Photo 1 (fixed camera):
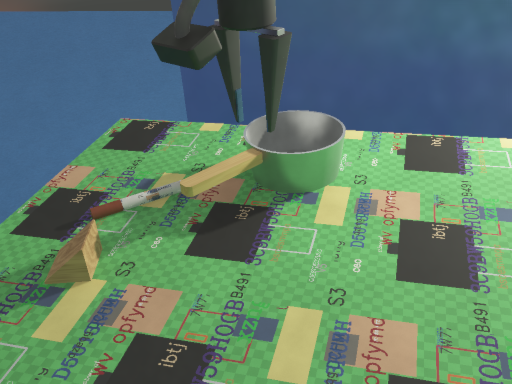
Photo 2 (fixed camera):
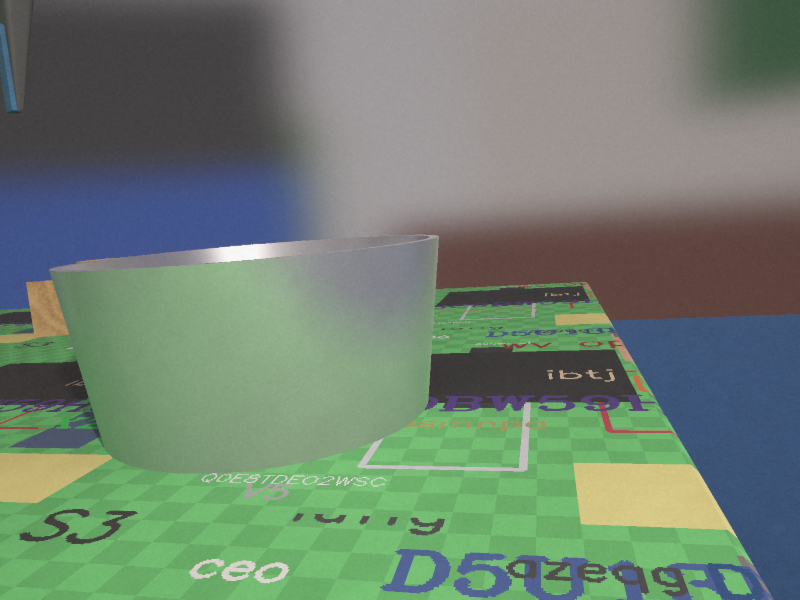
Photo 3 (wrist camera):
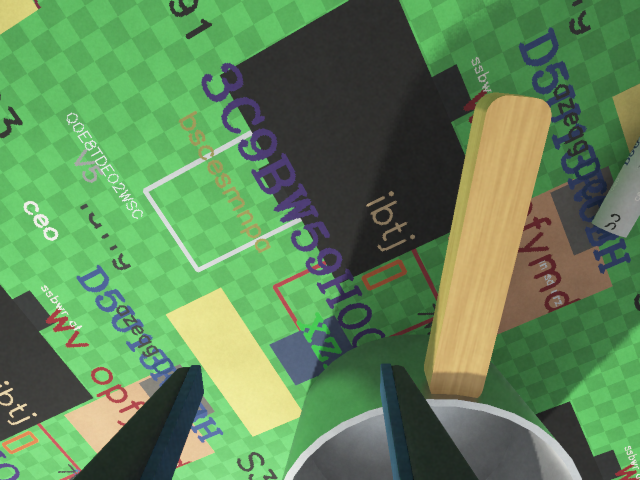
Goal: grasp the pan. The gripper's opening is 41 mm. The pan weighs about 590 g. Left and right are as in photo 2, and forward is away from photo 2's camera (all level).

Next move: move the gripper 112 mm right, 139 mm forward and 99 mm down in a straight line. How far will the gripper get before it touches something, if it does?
All the way
